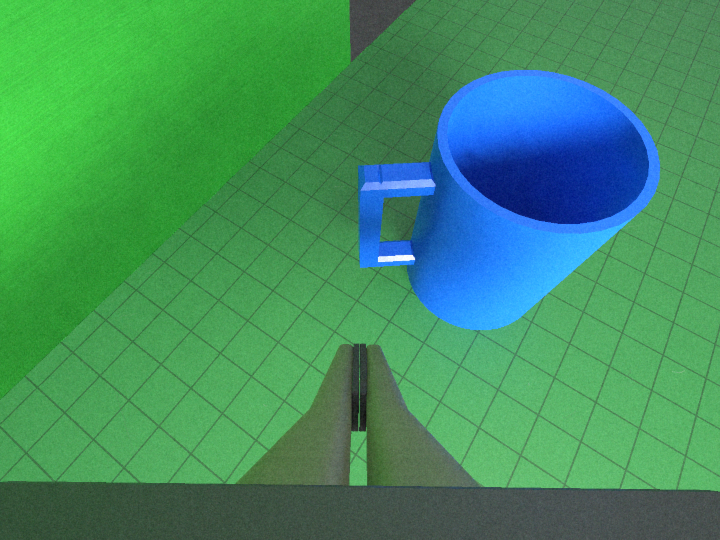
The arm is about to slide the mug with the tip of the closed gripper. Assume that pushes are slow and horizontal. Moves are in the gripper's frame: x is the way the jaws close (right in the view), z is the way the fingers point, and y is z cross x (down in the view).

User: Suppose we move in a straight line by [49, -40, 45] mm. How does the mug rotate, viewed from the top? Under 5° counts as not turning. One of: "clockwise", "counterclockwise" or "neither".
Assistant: neither

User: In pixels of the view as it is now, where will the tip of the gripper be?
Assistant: [481, 213]

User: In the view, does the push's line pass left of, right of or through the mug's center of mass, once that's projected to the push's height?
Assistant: Through it
